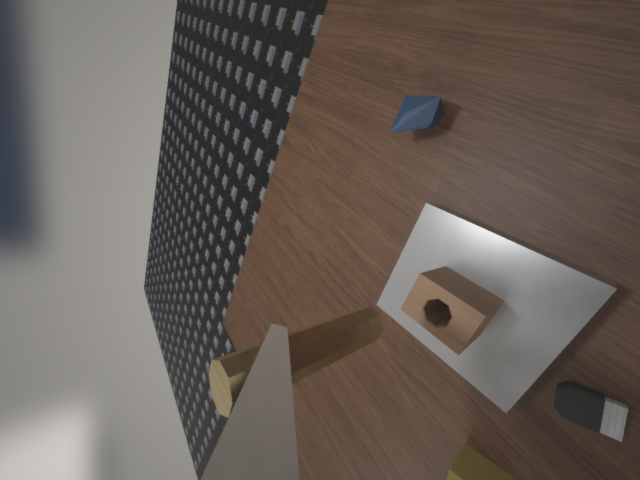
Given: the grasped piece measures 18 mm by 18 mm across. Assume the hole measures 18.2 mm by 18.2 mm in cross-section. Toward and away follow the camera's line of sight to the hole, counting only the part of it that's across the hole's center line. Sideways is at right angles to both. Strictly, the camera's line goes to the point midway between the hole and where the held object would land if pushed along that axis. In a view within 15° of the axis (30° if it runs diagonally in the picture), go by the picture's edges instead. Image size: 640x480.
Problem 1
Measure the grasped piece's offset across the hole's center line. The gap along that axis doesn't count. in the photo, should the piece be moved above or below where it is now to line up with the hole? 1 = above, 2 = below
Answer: 2

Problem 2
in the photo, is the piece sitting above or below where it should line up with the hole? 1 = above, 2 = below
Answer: 1

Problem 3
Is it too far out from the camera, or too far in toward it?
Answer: Too far out from the camera, 5.6 mm.

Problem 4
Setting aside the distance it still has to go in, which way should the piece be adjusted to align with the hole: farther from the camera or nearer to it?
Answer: Nearer
